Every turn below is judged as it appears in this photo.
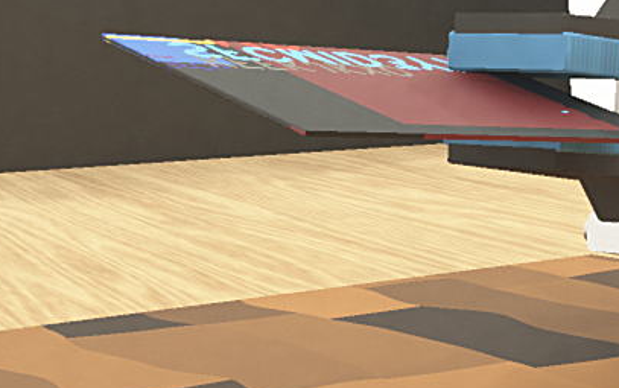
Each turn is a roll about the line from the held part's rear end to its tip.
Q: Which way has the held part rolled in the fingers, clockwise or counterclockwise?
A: clockwise
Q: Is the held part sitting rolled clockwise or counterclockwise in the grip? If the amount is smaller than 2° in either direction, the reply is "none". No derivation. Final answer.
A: clockwise
